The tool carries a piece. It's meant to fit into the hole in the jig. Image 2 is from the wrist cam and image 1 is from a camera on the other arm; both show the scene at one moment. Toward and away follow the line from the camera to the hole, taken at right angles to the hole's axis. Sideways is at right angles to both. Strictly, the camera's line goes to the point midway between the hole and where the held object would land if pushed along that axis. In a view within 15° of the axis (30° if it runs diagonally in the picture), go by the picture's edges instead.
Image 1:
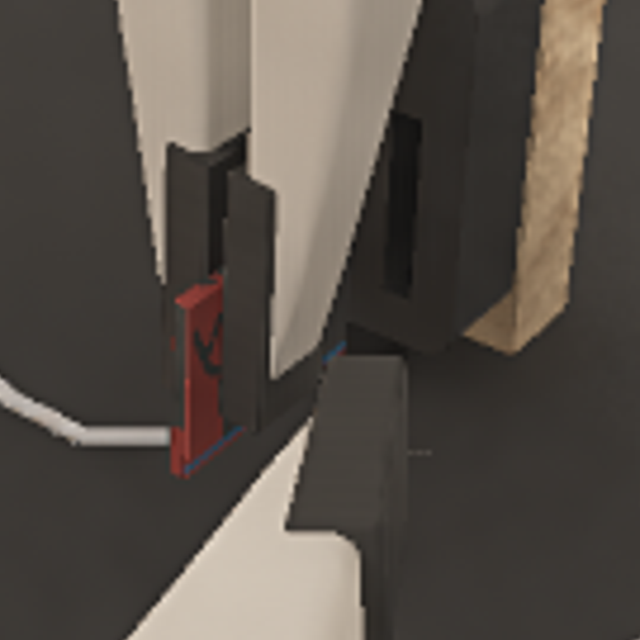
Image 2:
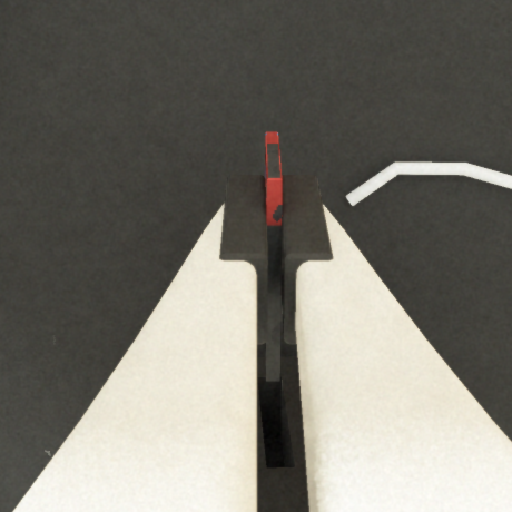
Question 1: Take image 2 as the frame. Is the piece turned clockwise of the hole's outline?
Yes.

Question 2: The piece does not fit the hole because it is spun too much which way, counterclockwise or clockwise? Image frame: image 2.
clockwise

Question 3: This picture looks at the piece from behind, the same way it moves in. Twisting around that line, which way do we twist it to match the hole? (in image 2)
Counterclockwise.

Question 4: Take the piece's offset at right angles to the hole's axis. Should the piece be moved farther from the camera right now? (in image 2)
No
